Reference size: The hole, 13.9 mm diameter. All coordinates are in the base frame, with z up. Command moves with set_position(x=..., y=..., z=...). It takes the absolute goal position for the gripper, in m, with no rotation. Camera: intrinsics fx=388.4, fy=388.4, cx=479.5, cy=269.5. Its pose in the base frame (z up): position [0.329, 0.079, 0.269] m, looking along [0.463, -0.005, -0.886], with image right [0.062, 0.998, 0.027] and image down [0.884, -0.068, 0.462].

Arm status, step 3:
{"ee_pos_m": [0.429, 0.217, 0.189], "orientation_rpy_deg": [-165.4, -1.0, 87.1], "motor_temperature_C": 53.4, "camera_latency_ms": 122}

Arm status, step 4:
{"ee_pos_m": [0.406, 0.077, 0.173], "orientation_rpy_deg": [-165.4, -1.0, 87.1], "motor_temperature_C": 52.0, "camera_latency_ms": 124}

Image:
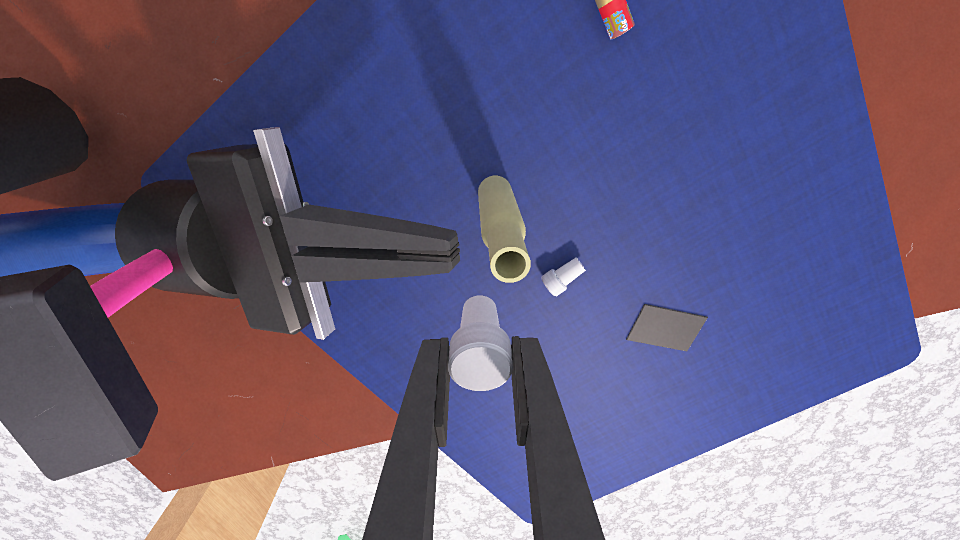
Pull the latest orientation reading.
[-165.4, -1.0, 87.1]
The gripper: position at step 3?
[0.429, 0.217, 0.189]
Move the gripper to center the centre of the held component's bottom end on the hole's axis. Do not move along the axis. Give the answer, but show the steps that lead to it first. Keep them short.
Now at [0.406, 0.077, 0.173]
Move by [0.002, 0.015, 0.000]
x: 0.406 + 0.002 = 0.408
y: 0.077 + 0.015 = 0.092
z: 0.173 + 0.000 = 0.173
Answer: set_position(x=0.408, y=0.092, z=0.173)
